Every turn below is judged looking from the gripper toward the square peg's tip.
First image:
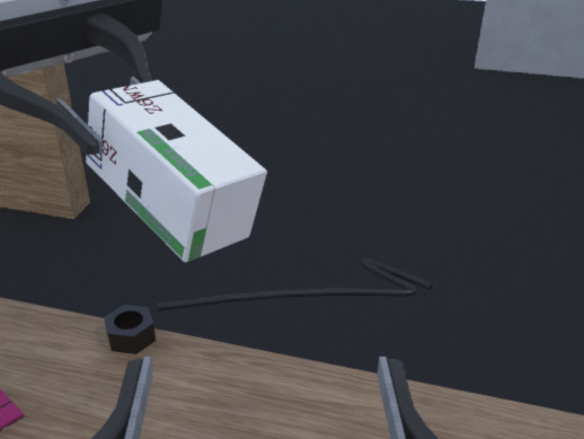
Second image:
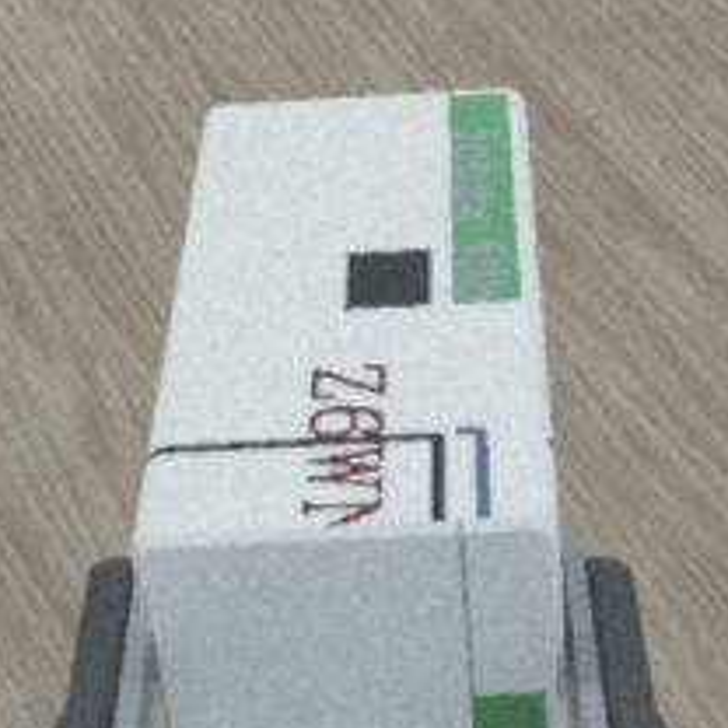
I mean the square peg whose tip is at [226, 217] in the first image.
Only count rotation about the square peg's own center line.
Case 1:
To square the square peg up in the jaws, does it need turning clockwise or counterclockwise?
clockwise
